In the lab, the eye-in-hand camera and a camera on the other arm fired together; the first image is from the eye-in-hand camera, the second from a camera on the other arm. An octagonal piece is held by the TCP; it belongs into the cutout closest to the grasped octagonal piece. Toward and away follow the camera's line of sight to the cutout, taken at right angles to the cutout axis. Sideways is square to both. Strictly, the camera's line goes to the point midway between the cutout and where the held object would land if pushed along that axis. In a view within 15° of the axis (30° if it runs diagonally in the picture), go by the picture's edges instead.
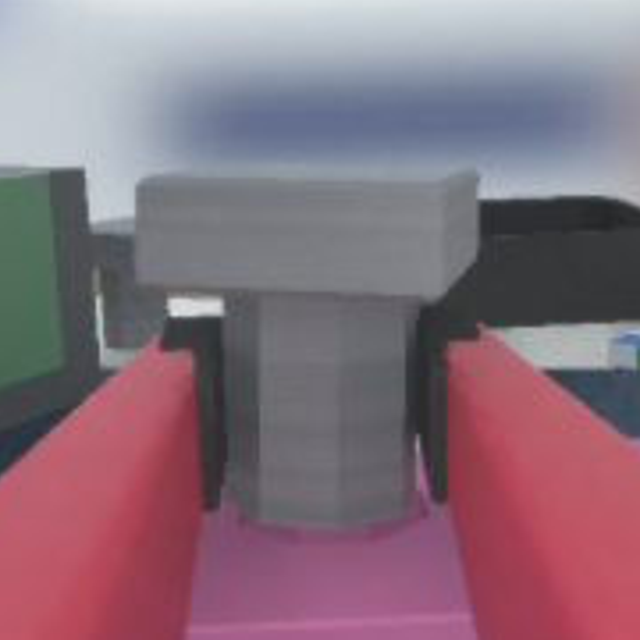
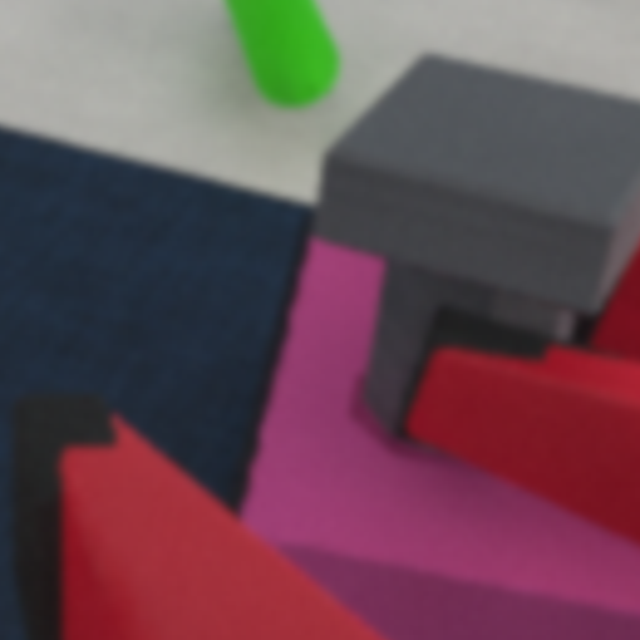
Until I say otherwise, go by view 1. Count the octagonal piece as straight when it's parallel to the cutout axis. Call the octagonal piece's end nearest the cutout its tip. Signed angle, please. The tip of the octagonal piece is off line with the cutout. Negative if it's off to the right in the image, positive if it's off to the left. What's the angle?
2°
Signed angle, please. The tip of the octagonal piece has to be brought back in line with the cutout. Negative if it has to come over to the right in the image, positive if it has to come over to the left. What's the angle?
-2°
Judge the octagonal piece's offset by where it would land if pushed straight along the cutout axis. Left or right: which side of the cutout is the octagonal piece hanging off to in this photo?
left
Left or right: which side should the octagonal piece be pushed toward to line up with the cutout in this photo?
right
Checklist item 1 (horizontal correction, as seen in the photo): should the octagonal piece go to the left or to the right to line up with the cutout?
Right
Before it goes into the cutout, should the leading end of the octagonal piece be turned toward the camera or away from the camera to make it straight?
away
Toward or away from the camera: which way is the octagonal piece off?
Toward the camera
